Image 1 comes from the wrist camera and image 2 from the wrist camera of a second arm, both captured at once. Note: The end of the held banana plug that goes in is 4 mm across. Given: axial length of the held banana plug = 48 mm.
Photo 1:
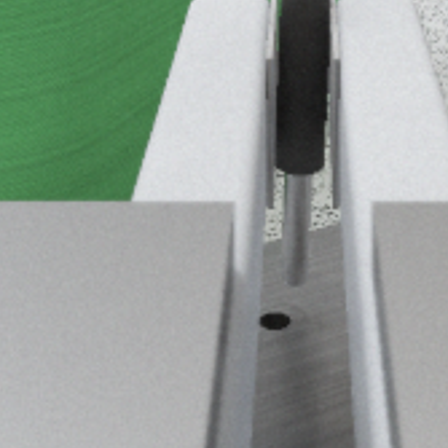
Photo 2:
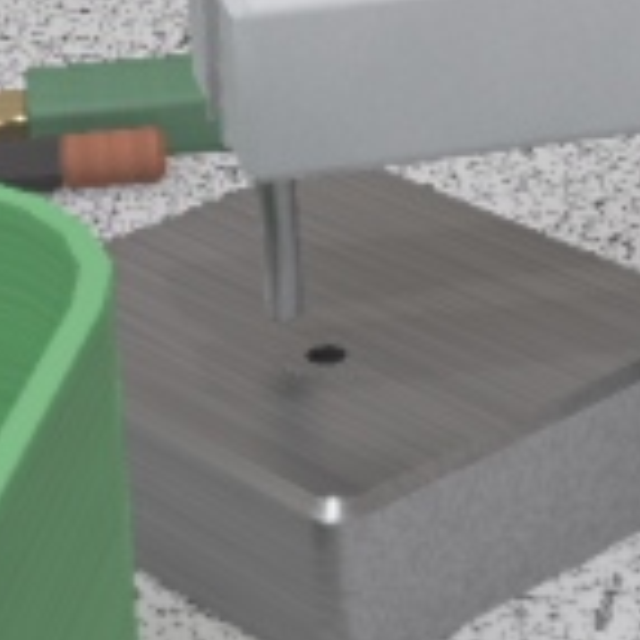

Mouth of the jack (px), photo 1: (274, 321)
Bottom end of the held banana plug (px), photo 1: (293, 282)
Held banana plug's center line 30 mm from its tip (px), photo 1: (302, 83)
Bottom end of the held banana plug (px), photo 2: (285, 316)
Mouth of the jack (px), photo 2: (326, 355)
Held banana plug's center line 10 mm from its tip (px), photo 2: (279, 229)
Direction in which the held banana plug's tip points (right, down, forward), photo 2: [0.06, 0.96, 0.28]
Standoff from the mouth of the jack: 3.9 mm
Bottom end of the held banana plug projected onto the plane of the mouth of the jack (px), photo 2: (286, 349)
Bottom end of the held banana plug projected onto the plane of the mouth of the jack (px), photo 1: (293, 306)

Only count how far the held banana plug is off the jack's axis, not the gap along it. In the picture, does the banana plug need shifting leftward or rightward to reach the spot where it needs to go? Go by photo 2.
It needs shifting rightward.

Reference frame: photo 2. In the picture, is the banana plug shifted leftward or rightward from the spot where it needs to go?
It's shifted leftward.

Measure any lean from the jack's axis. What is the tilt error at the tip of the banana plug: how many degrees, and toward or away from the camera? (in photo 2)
2.4° toward the camera

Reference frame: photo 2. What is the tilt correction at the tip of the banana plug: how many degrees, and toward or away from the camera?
2.4° away from the camera

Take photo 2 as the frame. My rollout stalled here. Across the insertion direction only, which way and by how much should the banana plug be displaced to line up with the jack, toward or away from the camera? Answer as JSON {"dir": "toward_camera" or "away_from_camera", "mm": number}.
{"dir": "toward_camera", "mm": 1.9}
